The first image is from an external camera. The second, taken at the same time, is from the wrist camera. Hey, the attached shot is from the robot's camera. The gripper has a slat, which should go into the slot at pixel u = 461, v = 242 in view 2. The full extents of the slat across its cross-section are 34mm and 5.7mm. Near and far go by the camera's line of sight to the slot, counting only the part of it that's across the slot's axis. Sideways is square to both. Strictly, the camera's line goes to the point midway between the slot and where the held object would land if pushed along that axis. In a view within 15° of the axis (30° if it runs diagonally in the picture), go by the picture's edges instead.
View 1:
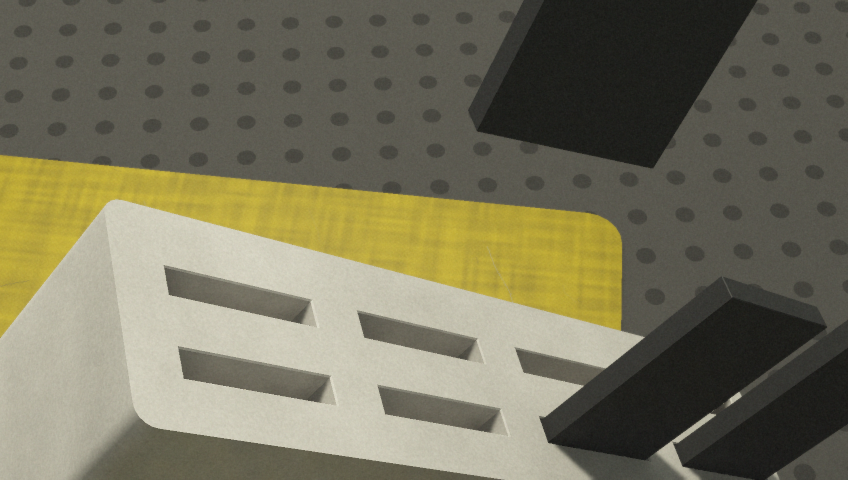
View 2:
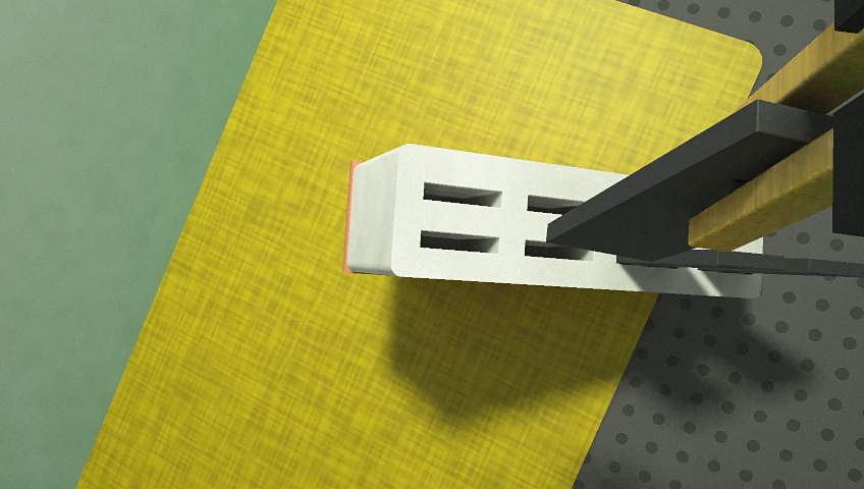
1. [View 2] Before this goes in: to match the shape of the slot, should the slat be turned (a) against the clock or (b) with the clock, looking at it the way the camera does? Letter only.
a

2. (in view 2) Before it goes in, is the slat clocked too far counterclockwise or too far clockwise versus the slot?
clockwise

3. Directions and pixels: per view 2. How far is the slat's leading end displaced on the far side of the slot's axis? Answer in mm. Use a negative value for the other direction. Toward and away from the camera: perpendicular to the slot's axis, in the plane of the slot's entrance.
10.3

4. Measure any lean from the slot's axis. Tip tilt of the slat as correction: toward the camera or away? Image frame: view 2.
As correction, the tip should be tilted 11° toward the camera.

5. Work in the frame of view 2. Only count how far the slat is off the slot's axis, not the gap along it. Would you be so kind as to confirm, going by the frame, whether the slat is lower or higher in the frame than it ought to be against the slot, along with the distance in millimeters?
Lower, 1.2 mm
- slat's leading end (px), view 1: [562, 140]
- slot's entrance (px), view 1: [261, 377]
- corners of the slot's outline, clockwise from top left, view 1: [179, 347], [330, 376], [337, 404], [184, 377]
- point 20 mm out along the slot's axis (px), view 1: [320, 318]
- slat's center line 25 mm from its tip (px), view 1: [632, 15]
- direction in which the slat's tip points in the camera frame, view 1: [-0.38, 0.74, 0.55]
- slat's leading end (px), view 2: [599, 243]
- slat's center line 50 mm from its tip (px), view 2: [694, 202]
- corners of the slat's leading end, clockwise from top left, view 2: [547, 224], [652, 244], [651, 261], [545, 242]
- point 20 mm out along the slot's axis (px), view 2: [483, 242]
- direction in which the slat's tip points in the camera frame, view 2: [-0.18, 0.19, 0.97]
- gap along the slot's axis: 76.3 mm
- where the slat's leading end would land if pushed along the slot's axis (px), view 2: [483, 245]
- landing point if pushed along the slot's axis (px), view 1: [305, 386]
